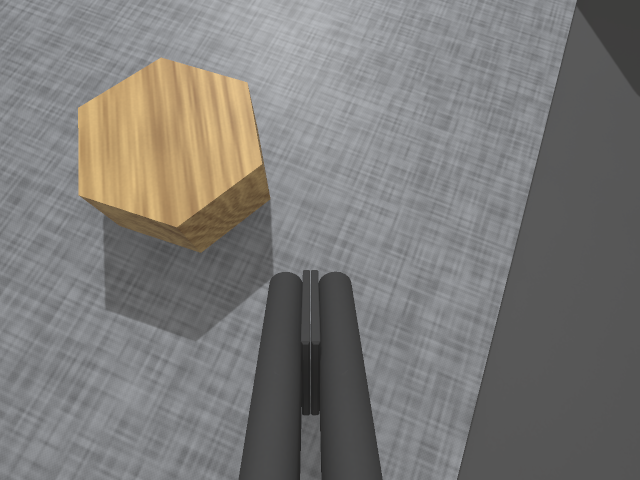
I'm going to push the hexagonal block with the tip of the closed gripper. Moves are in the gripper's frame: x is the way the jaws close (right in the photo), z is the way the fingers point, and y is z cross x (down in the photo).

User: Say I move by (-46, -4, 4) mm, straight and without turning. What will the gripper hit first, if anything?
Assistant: Nothing

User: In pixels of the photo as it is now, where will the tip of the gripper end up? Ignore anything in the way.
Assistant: (134, 284)

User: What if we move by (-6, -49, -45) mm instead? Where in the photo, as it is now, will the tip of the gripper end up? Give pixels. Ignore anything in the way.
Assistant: (245, 201)

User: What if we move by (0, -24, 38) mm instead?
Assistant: (310, 166)
